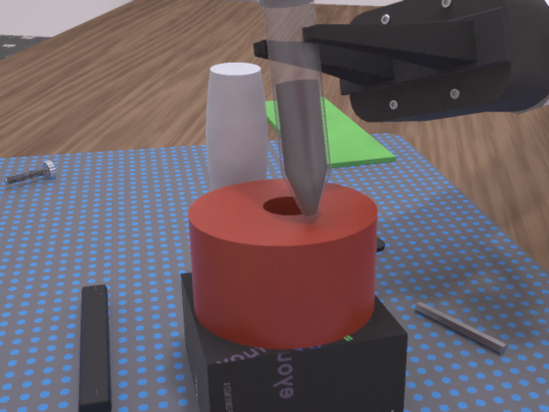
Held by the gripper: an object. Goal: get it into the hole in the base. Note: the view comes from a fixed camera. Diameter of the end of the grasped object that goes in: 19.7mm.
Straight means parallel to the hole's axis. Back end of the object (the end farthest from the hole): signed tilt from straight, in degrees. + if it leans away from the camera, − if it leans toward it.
18°
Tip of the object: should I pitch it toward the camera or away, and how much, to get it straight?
Away, 18°
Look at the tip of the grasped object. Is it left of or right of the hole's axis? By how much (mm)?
8.4 mm right
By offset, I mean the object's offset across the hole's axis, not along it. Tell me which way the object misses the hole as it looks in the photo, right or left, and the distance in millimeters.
Right, 8.4 millimeters
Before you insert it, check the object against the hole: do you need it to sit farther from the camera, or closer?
Farther
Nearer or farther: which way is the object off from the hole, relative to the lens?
Nearer
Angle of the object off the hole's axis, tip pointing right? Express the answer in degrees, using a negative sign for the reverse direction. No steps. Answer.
+6
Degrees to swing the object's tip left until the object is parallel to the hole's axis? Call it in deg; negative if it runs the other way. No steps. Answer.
+6
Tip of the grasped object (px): (311,217)
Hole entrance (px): (290,205)
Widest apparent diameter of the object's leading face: 12 px
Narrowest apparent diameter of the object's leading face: 1 px
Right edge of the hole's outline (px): (317,205)
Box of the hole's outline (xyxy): [262, 196, 317, 215]
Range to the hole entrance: 29.2 cm
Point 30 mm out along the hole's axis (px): (289,135)
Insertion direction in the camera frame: [0.02, 0.93, 0.36]
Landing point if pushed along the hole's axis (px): (311,222)
